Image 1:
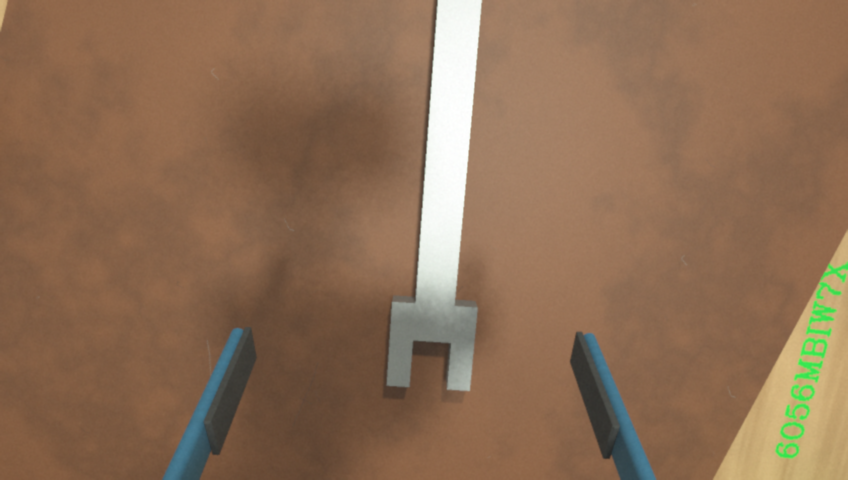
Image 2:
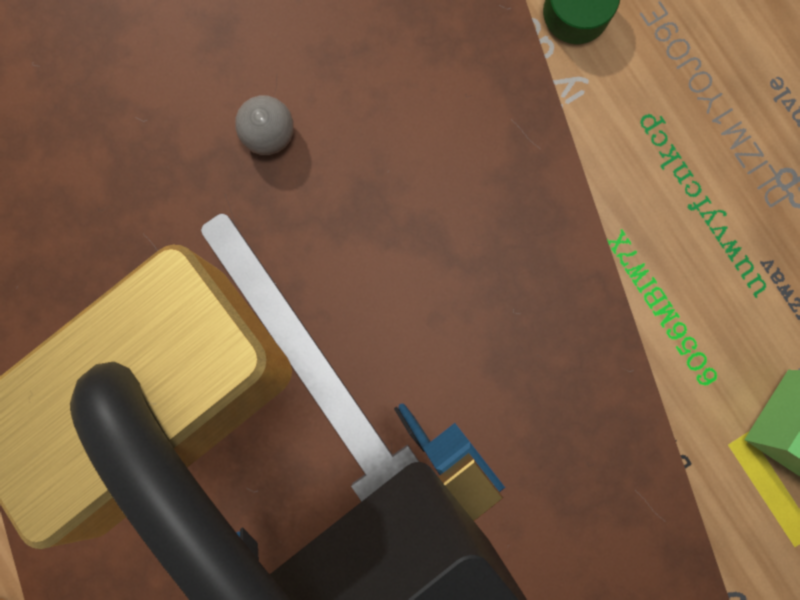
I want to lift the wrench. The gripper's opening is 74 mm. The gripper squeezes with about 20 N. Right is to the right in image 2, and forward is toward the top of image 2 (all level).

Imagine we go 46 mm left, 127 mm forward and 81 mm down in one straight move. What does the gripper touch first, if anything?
Nothing
